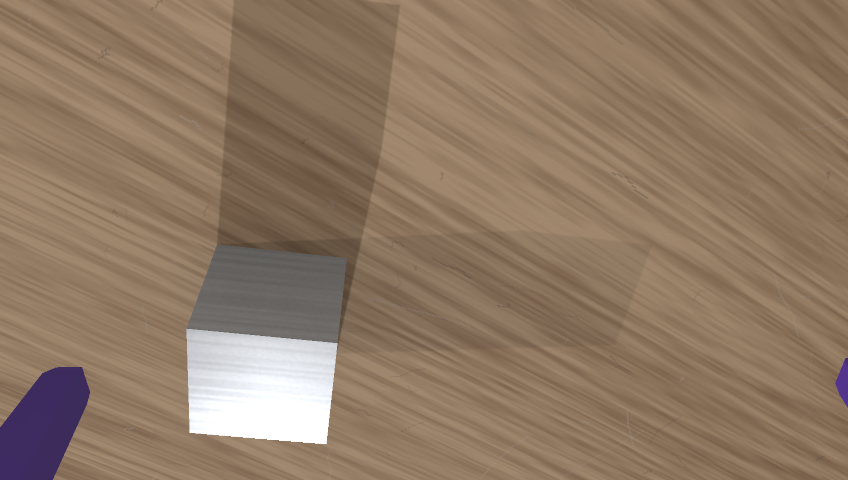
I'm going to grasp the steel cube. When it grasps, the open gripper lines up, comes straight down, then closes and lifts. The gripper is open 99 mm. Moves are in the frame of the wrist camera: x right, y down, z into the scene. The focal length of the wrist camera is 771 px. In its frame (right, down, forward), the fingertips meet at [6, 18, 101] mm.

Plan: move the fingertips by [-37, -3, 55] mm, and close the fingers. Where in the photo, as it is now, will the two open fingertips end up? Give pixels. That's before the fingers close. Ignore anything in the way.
[22, 313] and [512, 308]

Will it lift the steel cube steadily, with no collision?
Yes

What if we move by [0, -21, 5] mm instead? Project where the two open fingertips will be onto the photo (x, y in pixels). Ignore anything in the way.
[102, 222] and [819, 216]
